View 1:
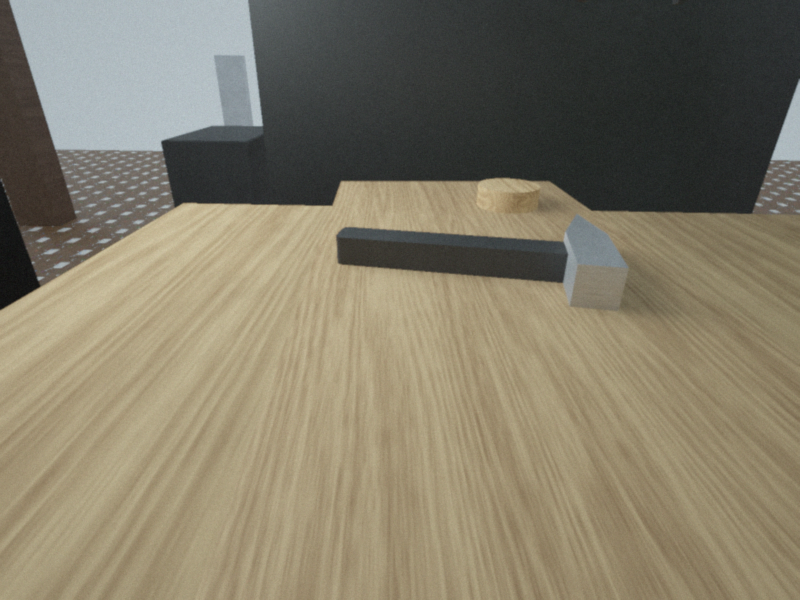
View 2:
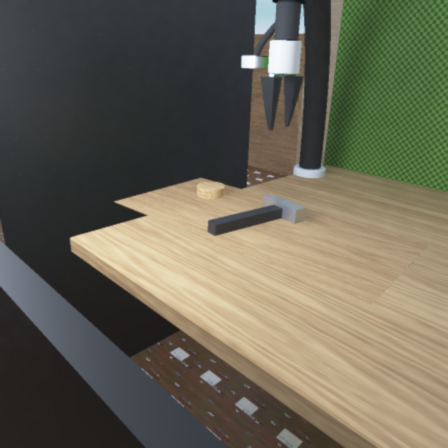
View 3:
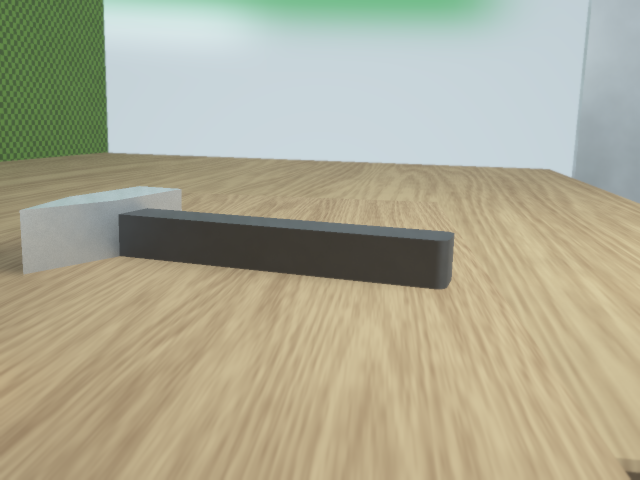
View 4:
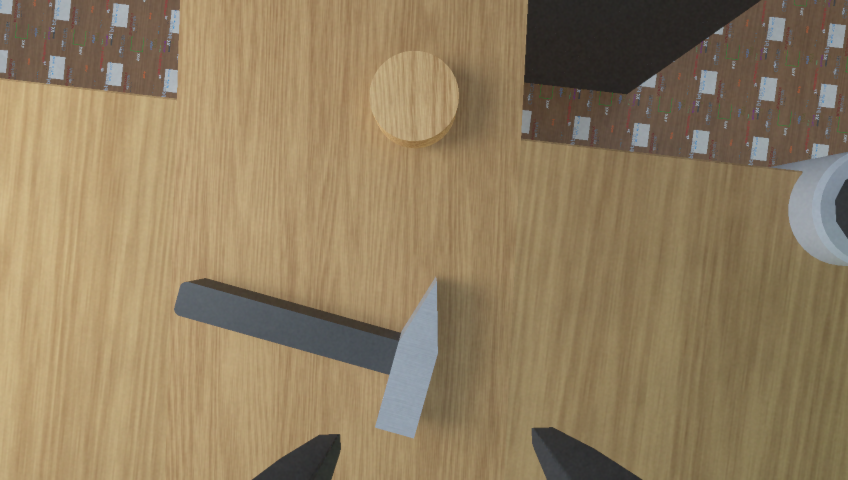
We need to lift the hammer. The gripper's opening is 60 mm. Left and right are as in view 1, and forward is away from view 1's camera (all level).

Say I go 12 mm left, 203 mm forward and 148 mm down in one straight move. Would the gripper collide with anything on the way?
No.
